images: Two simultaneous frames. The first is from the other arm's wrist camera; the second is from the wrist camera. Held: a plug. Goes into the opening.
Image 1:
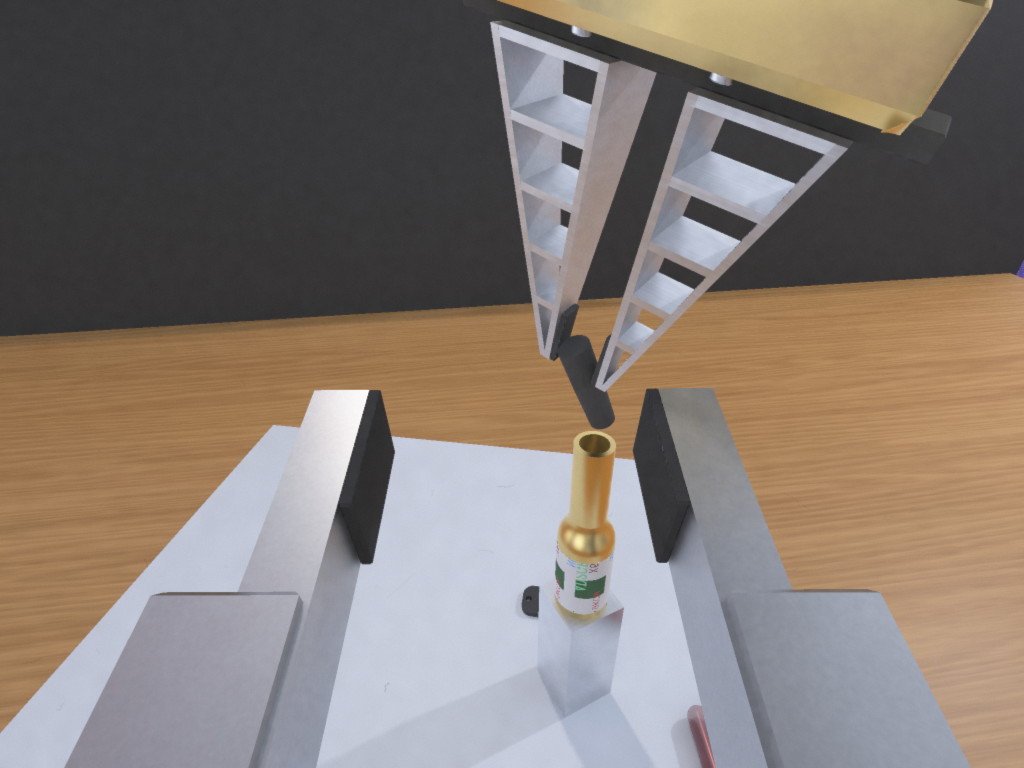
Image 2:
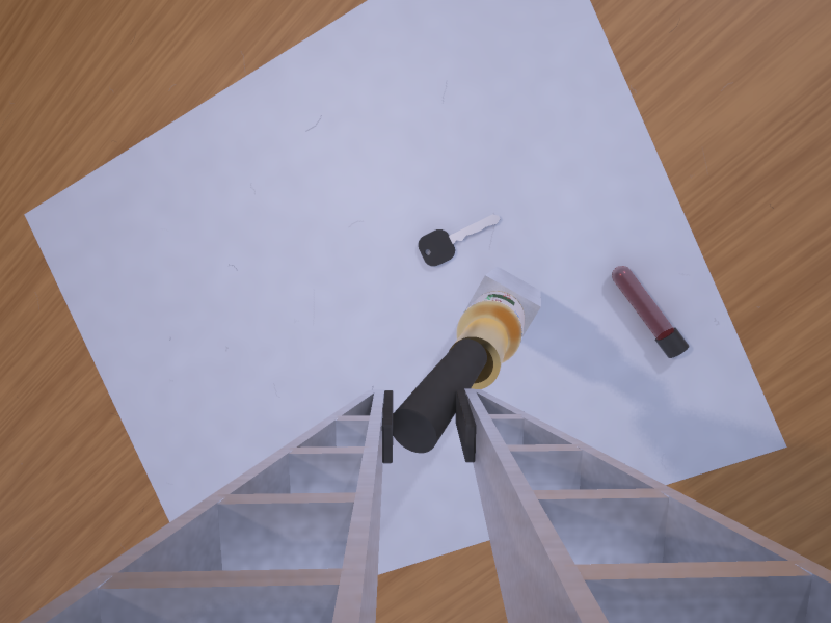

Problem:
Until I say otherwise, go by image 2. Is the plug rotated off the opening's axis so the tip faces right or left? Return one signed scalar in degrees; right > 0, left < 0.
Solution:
14

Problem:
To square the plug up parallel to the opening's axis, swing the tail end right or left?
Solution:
right

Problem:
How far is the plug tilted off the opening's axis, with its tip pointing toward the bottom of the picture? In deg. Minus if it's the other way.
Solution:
-17

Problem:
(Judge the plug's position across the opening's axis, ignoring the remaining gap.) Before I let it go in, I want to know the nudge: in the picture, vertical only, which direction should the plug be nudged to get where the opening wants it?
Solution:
Down

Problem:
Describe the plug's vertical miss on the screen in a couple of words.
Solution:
Too far up

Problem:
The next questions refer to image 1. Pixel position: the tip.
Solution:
(602, 419)

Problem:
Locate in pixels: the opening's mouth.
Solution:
(594, 443)

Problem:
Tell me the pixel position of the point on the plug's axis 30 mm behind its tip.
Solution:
(580, 363)

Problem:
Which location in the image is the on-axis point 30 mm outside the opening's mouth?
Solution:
(600, 380)

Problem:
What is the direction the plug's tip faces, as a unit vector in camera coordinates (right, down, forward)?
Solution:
[0.37, 0.72, 0.59]

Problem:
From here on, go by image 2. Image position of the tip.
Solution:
(470, 354)

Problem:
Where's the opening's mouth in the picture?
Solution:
(473, 363)

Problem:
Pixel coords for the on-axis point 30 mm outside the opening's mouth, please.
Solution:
(459, 390)

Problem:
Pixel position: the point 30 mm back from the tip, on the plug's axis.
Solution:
(427, 411)

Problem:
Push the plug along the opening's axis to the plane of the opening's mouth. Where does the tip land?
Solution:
(473, 348)

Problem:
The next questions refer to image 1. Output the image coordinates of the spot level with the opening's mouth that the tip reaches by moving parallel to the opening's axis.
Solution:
(600, 437)

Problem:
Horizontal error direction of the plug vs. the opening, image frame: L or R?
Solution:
R

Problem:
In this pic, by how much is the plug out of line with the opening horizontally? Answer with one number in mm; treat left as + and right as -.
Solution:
-2.1 mm
